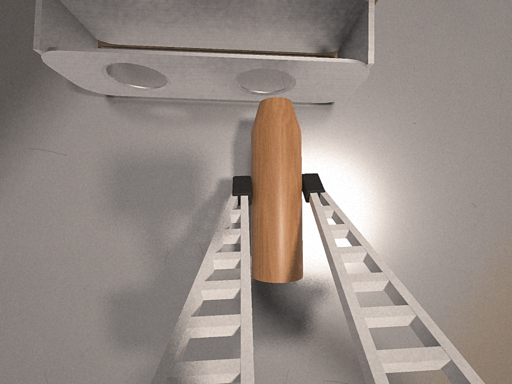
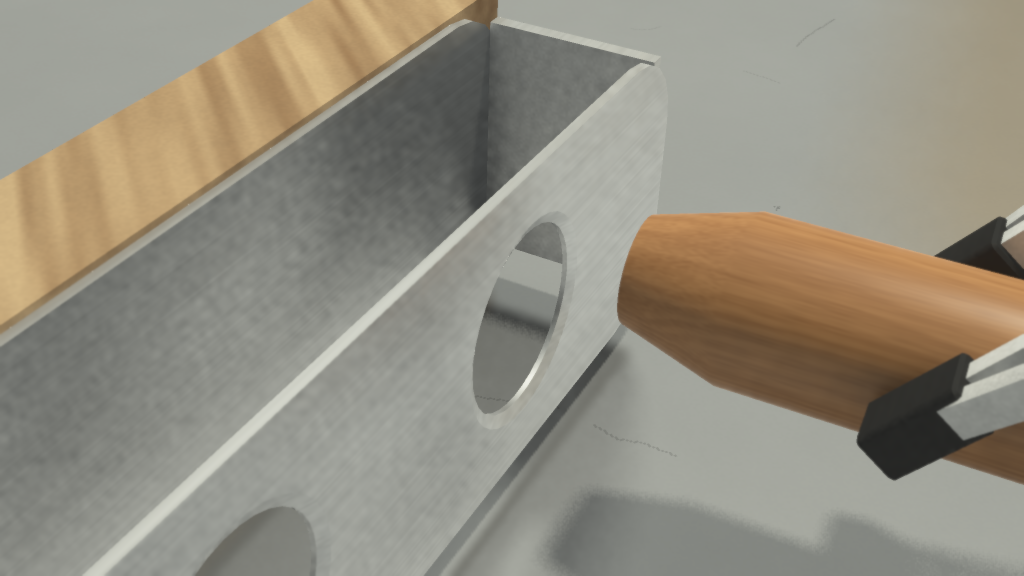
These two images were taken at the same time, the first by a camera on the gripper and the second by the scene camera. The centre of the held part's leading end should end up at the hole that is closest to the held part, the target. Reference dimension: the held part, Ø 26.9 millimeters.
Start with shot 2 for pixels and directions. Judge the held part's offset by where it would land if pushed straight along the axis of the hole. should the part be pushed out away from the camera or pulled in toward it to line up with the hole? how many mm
pushed out away from the camera, 3 mm
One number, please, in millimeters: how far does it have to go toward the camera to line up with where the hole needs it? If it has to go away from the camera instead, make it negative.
-3 mm
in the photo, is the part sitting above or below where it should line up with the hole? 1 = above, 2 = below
1
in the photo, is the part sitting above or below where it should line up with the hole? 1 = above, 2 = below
1
